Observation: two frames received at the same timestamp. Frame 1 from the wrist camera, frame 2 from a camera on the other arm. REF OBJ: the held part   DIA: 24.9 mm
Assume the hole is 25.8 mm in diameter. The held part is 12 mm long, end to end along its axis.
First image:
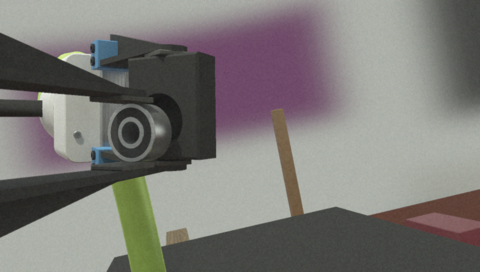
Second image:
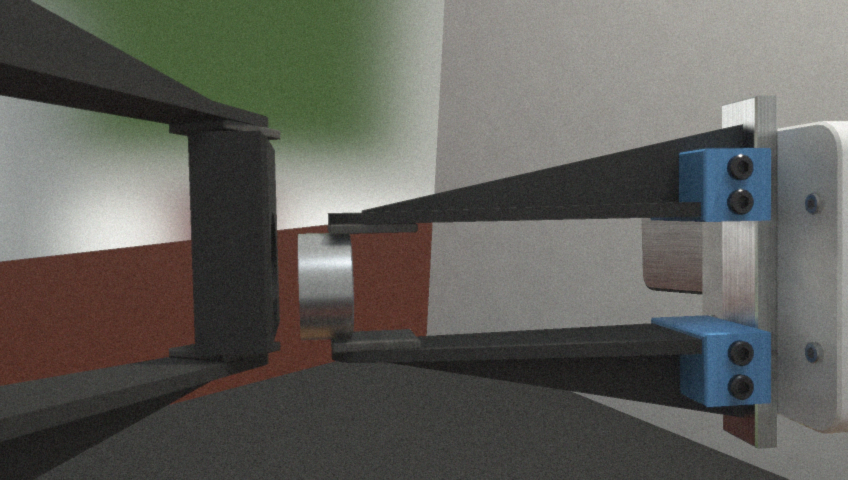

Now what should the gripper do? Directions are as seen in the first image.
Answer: Move the held part 4.9 mm up in the image and 1.3 mm closer to the camera. Then guide it straight in.

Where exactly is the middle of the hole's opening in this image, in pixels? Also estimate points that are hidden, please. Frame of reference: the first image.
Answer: (158,121)

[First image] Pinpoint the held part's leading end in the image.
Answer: (148,132)

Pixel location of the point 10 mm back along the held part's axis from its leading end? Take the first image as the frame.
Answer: (133,132)

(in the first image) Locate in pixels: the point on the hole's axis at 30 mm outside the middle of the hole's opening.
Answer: (112,120)

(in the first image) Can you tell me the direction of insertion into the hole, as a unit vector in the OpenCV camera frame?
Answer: [0.42, -0.02, 0.91]

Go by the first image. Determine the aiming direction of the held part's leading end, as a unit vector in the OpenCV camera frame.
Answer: [0.42, -0.02, 0.91]

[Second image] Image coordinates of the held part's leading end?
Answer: (299,286)

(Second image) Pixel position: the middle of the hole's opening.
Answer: (274,266)

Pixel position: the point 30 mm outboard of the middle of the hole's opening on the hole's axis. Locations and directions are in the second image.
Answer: (401,262)

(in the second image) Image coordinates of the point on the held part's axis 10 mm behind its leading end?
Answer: (342,285)

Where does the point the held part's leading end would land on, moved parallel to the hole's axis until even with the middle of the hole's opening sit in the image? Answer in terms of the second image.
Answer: (274,287)

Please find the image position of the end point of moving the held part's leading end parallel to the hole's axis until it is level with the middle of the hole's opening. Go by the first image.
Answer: (155,132)
